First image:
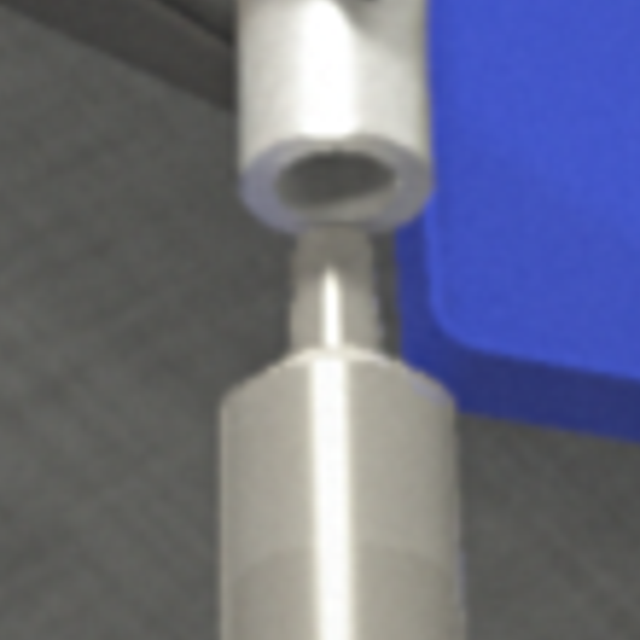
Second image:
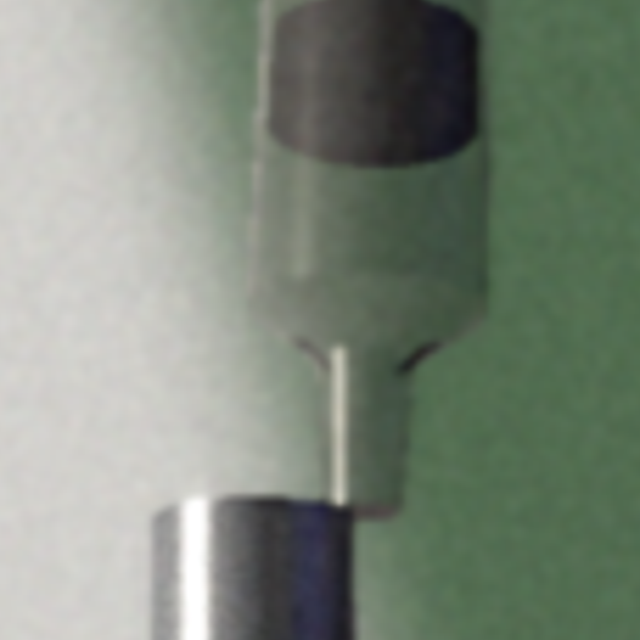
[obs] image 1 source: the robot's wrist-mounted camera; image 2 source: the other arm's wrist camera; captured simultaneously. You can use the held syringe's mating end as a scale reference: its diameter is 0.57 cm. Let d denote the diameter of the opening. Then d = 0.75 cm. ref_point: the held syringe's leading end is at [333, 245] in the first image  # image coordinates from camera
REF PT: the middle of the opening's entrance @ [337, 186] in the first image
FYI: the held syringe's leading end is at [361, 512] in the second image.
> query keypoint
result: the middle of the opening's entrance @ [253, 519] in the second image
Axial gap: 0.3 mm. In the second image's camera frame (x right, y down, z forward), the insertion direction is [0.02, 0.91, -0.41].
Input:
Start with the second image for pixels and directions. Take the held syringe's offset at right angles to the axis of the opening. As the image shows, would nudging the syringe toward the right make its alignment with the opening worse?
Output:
Yes
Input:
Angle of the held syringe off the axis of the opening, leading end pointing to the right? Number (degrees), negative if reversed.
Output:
-3
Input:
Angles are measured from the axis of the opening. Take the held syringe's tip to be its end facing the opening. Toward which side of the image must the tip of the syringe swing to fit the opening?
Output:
Right
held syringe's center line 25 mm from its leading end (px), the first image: [343, 625]
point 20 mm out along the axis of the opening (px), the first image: [343, 484]
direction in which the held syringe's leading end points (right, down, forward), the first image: [-0.05, -0.89, 0.45]
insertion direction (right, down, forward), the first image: [-0.05, -0.87, 0.50]
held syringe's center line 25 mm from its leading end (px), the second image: [374, 93]
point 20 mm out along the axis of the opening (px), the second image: [253, 178]
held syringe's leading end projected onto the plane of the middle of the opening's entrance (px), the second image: [361, 517]
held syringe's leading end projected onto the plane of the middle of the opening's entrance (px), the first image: [333, 242]
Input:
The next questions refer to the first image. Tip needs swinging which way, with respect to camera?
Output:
Away from the camera.
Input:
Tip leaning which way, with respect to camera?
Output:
Toward the camera.
